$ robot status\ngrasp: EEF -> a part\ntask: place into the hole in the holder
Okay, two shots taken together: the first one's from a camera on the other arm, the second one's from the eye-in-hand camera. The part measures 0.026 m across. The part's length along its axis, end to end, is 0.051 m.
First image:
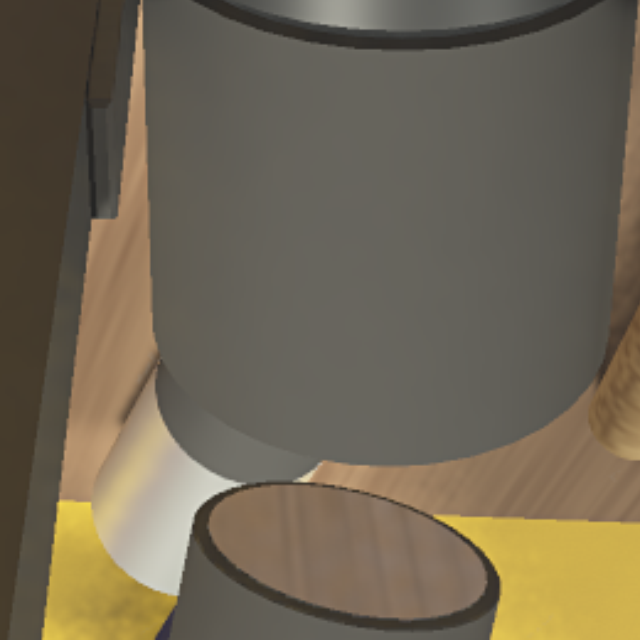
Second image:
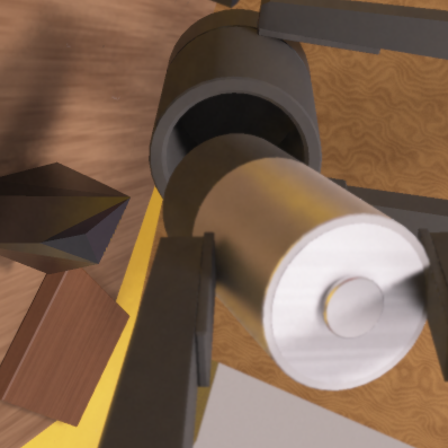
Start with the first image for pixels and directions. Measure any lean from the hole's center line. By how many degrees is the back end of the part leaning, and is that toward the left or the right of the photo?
10°, toward the left.

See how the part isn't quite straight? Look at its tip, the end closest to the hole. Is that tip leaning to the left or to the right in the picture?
Right

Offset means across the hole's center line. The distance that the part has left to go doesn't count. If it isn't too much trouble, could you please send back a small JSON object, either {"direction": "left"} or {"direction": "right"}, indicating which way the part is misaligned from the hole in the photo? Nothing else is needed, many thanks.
{"direction": "left"}

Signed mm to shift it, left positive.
-2 mm

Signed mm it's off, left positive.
2 mm

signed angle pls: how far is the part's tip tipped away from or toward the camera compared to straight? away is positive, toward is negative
+20°
